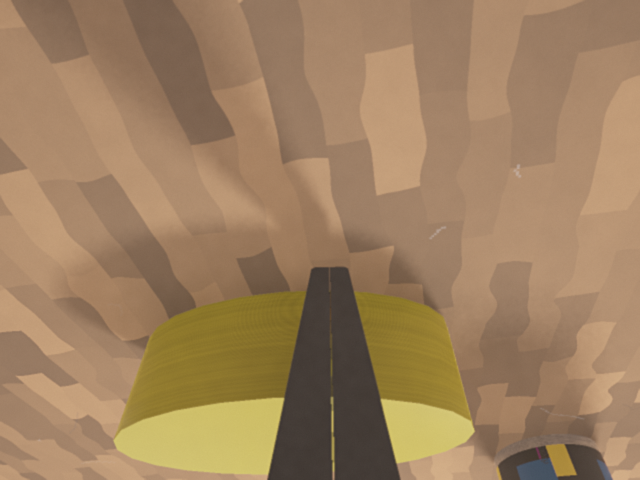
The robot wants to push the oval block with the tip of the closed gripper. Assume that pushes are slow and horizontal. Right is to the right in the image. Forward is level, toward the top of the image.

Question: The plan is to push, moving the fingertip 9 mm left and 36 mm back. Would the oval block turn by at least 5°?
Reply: No

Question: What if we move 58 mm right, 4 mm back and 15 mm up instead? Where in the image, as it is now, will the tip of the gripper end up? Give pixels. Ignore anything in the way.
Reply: (545, 326)

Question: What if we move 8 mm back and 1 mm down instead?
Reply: (329, 290)
